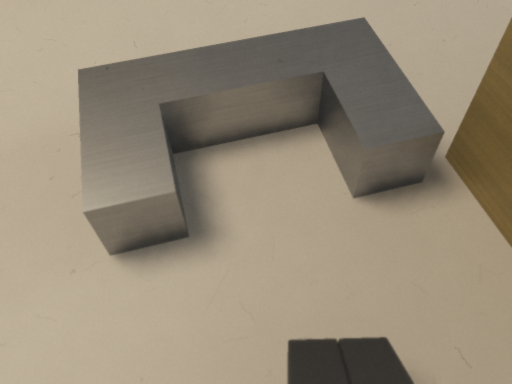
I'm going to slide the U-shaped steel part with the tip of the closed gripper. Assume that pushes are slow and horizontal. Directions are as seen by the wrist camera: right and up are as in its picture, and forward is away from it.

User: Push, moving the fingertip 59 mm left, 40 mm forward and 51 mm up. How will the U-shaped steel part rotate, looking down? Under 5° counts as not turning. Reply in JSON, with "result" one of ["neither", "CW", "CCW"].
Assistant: {"result": "CW"}
